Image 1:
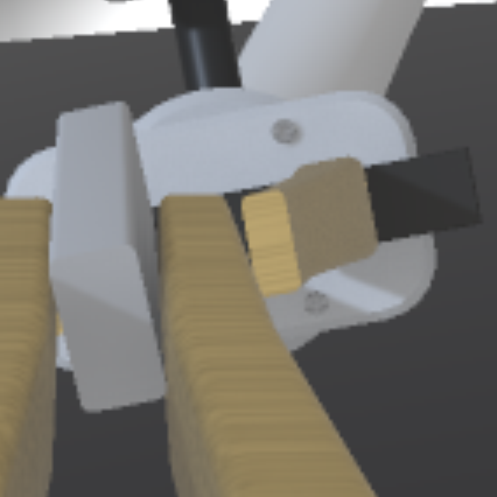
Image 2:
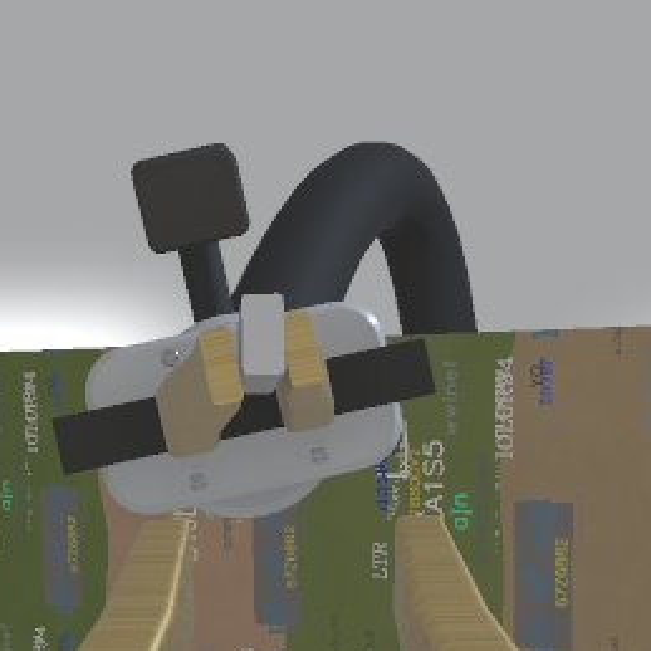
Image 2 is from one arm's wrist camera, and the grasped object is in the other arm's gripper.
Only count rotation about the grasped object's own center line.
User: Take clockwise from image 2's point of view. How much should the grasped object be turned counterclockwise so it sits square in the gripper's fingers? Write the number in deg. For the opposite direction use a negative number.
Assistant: 11
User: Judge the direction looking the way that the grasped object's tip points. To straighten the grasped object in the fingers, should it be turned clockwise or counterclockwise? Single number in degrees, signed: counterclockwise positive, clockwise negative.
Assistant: -11
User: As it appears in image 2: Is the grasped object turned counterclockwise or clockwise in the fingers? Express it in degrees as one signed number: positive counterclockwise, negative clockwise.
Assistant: -11
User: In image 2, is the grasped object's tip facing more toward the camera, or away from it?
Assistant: Toward
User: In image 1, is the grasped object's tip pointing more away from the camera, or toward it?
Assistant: Away
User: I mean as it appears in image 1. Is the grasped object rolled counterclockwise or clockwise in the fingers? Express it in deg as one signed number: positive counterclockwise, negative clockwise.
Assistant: 11
